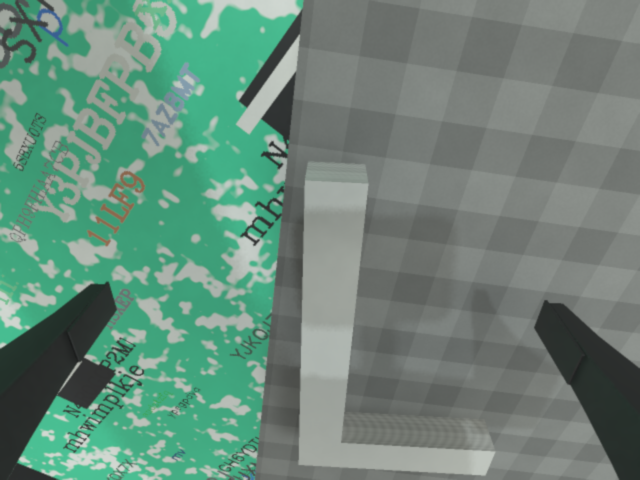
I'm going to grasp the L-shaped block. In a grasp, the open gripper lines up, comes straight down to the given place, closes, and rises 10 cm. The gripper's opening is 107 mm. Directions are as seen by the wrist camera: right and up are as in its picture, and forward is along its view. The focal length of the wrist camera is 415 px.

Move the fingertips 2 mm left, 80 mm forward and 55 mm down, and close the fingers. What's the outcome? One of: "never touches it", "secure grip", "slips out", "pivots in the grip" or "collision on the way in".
never touches it

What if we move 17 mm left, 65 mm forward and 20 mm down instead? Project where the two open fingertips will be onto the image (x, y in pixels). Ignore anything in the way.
(151, 322) and (412, 333)

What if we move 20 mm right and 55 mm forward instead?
(237, 276) and (516, 288)
